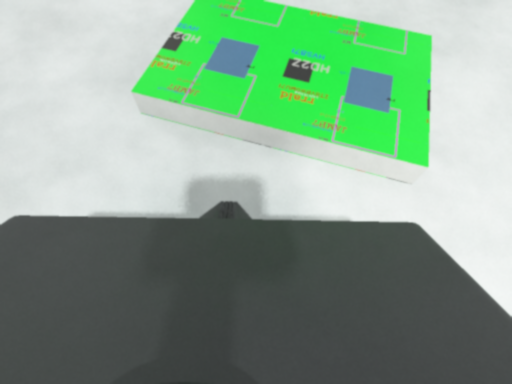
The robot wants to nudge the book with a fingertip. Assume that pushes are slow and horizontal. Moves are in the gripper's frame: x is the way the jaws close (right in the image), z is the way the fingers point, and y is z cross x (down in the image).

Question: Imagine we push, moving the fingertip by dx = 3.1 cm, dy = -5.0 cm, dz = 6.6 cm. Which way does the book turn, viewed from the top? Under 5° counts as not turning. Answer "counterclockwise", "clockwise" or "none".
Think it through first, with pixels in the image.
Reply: The push goes from (229, 205) to (278, 99).
In the image, it goes mostly up.
The center of mass is at (293, 72).
The push's line passes through the center of mass.
Pushing up, through the center of mass, slides it with almost no turn.
Answer: none
